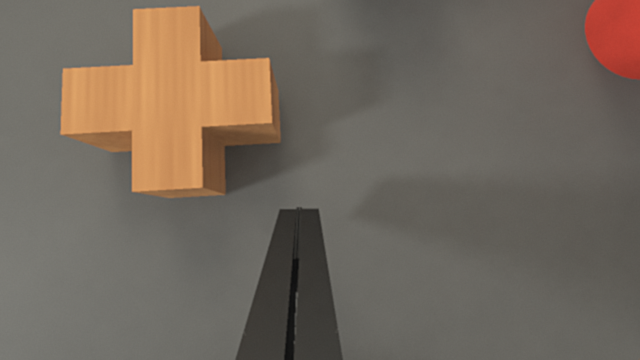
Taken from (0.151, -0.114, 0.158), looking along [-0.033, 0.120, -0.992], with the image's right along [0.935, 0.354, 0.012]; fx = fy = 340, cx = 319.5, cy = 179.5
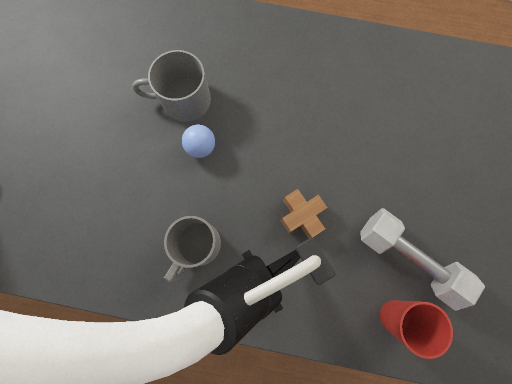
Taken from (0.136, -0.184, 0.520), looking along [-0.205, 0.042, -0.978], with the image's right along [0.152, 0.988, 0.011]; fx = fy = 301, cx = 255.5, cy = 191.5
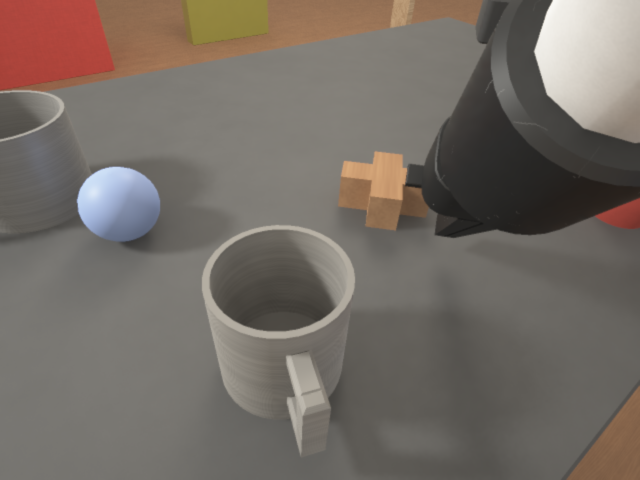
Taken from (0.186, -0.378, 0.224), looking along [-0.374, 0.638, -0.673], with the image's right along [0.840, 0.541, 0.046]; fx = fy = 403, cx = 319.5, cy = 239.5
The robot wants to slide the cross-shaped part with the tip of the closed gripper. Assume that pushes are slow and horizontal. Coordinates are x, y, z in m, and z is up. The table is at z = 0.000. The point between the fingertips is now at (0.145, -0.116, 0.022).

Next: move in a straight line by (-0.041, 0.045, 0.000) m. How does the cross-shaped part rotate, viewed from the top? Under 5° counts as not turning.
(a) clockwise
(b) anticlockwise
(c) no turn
b

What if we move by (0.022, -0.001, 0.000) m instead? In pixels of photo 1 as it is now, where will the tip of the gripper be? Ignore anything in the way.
(350, 245)

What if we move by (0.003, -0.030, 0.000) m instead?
(279, 298)
